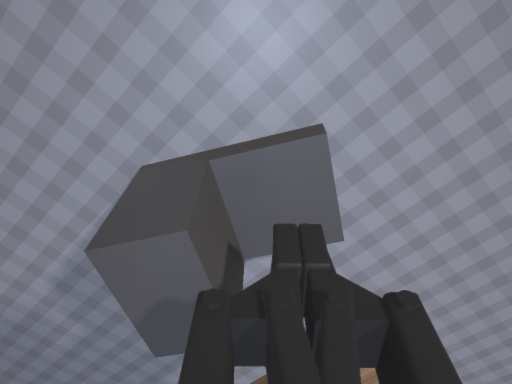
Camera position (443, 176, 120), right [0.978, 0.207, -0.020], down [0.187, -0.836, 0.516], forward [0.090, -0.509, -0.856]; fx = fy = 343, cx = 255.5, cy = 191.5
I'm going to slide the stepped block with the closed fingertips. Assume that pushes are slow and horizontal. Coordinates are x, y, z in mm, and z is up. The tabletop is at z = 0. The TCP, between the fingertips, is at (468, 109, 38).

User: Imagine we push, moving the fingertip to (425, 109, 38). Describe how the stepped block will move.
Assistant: It slides, and turns counterclockwise by about 25° (seen from above).

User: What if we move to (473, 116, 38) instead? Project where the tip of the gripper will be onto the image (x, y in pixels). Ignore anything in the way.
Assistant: (315, 235)

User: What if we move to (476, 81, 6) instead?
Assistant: (289, 251)

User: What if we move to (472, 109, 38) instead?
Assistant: (308, 251)

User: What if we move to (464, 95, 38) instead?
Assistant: (272, 279)

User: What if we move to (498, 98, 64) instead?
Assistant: (399, 363)

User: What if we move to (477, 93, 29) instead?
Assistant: (304, 271)

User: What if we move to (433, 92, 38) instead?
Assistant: (178, 269)
